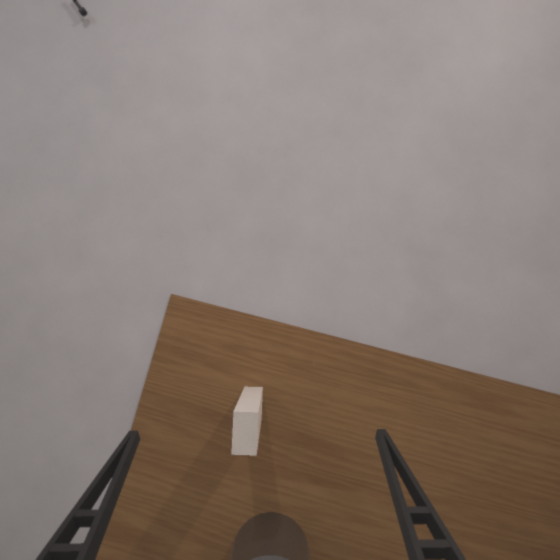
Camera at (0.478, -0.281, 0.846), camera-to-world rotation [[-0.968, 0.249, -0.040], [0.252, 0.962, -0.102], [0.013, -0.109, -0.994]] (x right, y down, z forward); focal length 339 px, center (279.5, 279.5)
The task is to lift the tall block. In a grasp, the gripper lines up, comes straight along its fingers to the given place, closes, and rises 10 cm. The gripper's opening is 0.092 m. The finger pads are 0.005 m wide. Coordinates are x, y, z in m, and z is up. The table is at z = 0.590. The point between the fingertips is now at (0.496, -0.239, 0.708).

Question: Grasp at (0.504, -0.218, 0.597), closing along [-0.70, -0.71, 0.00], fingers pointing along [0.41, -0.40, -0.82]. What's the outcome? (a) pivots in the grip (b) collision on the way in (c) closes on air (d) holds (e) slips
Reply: e

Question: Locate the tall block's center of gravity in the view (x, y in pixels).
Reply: (249, 415)
